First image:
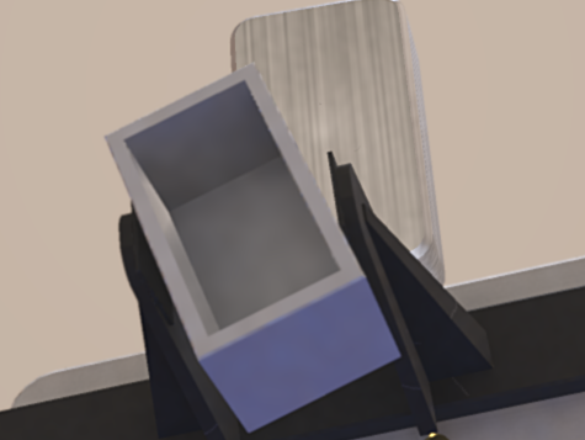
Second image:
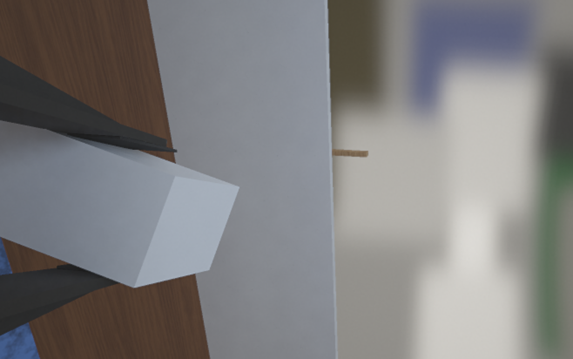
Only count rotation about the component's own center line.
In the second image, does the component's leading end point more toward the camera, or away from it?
Away

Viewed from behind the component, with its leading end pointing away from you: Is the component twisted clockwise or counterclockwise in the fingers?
Clockwise
